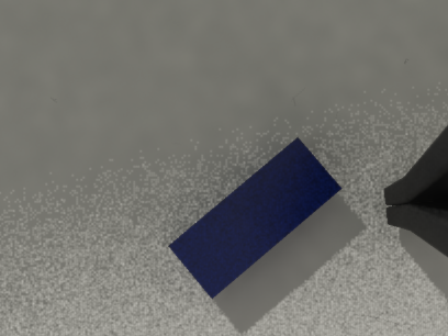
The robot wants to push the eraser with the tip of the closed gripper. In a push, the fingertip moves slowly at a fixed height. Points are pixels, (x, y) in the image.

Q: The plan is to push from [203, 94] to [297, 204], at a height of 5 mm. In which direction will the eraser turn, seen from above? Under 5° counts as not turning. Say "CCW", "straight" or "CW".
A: CW
